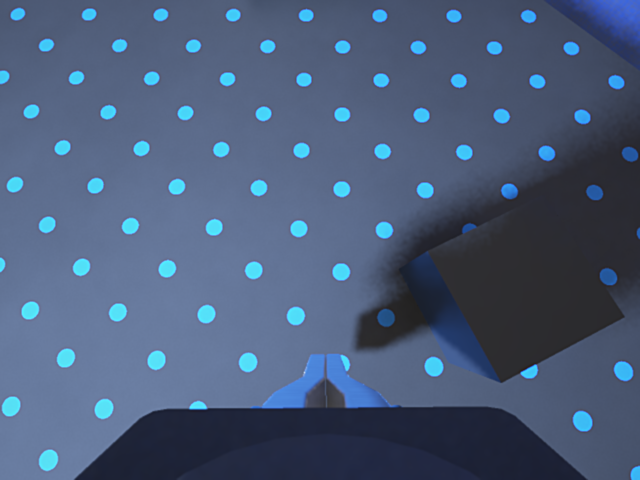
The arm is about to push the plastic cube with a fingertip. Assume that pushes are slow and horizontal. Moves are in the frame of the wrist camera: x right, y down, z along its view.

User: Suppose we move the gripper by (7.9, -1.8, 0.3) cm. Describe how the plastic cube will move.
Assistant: It slides, and turns counterclockwise by about 40° (seen from above).

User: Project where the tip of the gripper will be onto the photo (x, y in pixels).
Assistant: (506, 327)

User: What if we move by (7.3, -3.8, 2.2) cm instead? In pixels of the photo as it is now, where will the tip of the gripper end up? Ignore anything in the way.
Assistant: (474, 278)

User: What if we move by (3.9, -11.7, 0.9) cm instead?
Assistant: (411, 105)
